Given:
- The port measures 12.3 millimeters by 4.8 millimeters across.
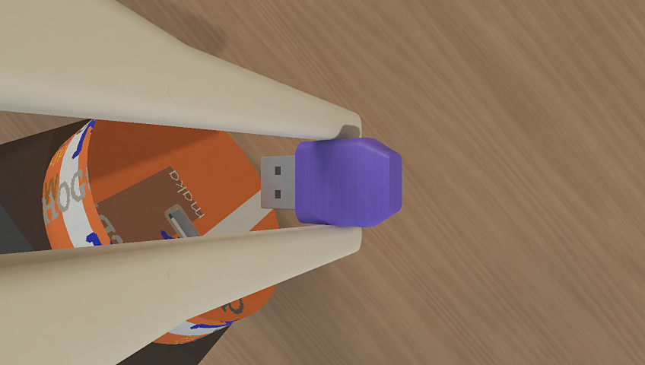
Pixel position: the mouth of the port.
(186, 231)
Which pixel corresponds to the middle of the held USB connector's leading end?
(267, 182)
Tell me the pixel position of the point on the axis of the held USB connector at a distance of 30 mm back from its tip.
(373, 182)
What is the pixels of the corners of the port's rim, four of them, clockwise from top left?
(167, 214), (178, 207), (204, 246), (195, 254)
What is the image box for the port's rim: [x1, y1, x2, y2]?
[167, 207, 204, 254]
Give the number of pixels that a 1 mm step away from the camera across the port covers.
2.6
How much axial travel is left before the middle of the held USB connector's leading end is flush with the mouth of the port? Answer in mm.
27.9 mm
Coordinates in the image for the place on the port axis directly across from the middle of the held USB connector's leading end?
(267, 182)
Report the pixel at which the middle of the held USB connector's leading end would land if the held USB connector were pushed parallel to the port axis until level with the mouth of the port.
(186, 230)
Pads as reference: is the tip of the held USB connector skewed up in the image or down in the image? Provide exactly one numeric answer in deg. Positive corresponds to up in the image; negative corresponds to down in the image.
0
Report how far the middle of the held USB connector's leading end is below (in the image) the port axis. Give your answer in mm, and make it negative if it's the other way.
-0.1
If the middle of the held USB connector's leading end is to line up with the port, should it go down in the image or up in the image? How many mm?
down, 0.1 mm
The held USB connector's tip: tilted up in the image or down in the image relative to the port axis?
up
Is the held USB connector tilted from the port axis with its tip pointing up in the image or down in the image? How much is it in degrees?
up, 21°
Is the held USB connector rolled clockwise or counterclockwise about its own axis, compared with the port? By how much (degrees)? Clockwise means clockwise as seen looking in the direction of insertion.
clockwise, 23°
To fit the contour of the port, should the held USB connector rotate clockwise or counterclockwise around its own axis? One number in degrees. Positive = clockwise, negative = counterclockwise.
-23
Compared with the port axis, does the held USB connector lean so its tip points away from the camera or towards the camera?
away
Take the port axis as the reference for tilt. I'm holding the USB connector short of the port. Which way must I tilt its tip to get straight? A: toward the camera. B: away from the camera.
A
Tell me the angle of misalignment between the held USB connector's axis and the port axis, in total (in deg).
29°
